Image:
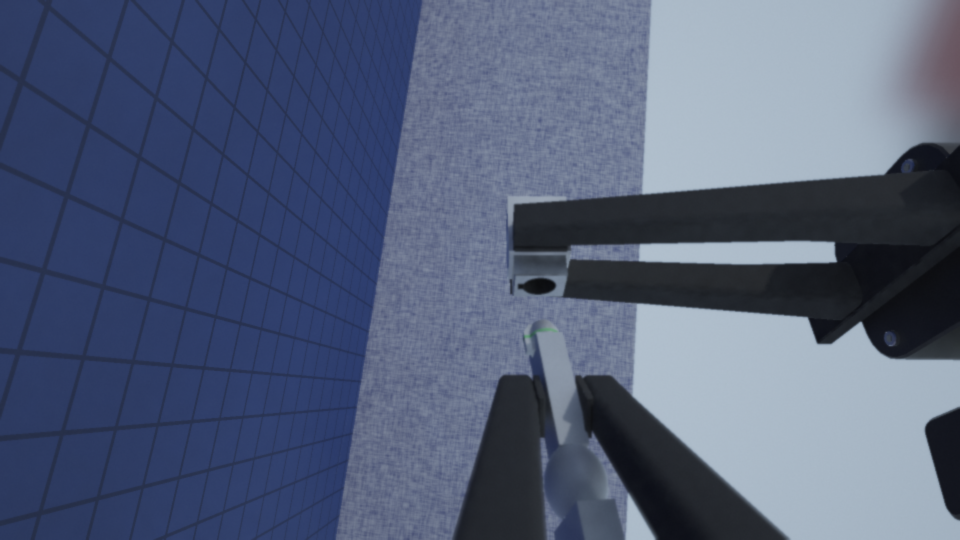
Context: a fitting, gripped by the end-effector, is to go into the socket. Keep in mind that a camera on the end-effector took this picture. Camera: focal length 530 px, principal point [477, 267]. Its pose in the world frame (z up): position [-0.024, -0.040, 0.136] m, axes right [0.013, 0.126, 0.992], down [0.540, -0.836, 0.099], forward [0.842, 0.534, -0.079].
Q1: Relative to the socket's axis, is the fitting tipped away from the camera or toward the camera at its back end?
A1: Toward

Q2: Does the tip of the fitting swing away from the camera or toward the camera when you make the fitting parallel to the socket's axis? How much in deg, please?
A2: Toward, 8.2 degrees

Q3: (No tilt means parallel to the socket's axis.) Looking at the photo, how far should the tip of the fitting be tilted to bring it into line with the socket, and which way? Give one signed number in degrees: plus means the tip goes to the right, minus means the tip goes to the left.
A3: 7.1°

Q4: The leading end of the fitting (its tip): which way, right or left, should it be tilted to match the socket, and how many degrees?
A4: Right, 7.1°

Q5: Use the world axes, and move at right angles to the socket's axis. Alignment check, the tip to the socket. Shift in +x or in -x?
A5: -x

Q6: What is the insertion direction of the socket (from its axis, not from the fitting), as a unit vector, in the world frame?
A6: [0.00, 0.99, -0.12]

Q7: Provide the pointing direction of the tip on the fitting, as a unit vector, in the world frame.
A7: [0.16, 0.96, -0.22]

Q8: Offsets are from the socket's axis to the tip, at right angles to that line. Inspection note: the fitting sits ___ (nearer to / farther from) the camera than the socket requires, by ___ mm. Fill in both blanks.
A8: Farther from, 1.6 mm

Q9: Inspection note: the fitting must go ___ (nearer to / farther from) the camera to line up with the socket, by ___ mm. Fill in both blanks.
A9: Nearer to, 1.6 mm

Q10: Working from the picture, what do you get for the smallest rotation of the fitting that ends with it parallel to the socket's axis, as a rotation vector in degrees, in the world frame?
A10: [6, 1, 9]

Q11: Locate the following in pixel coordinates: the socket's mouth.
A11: [539, 286]

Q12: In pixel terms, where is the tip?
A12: [541, 325]

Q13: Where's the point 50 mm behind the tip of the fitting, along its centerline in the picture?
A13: [579, 503]

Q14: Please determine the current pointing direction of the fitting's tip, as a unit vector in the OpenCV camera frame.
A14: [-0.09, -0.74, 0.66]

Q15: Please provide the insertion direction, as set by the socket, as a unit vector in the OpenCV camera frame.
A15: [0.01, -0.84, 0.54]

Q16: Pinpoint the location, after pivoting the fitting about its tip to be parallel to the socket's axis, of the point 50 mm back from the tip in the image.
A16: [552, 512]

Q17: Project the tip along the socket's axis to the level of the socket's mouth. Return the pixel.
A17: [539, 289]

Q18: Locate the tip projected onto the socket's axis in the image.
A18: [541, 323]
